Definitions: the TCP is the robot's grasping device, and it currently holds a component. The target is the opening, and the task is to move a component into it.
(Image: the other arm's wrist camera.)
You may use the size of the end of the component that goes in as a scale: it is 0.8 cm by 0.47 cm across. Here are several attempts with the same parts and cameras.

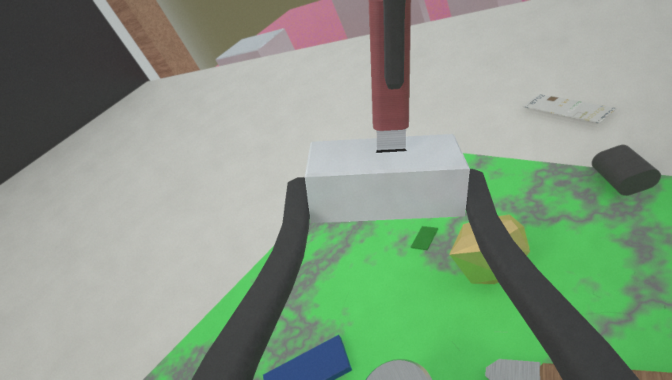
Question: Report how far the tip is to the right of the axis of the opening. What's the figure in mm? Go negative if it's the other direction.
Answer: 0.0
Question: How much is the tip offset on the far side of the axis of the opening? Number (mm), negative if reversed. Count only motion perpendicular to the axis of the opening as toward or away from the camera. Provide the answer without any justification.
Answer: 0.0
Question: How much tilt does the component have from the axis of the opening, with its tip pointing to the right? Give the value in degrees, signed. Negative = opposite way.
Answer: 0

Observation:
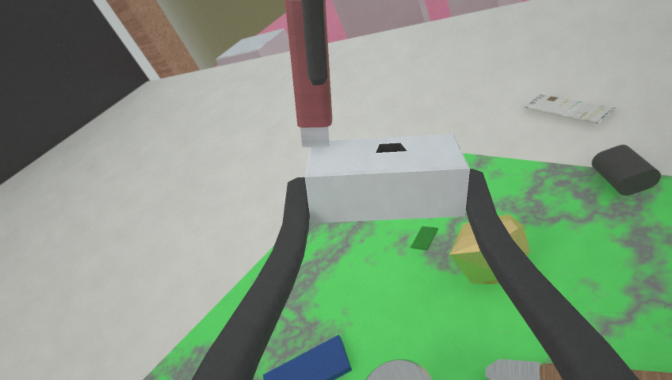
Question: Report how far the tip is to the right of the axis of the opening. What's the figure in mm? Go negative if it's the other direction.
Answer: -21.4
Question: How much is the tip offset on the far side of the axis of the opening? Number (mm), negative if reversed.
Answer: 3.7
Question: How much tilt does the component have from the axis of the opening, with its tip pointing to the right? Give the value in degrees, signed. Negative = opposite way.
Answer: -1

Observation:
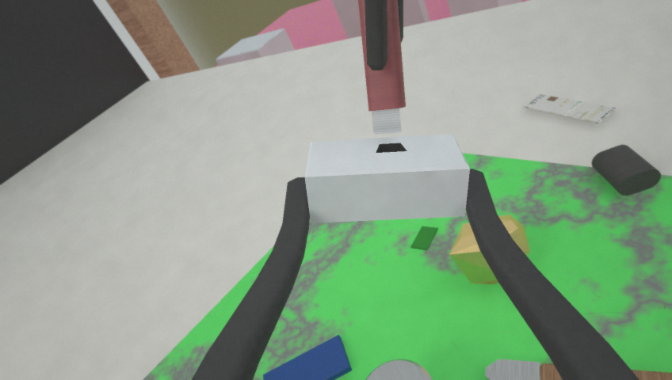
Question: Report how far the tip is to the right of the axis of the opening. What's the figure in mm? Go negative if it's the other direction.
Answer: -0.3
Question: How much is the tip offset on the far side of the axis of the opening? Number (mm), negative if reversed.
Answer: 1.8
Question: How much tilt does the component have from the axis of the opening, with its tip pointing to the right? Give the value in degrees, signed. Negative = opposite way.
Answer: 4
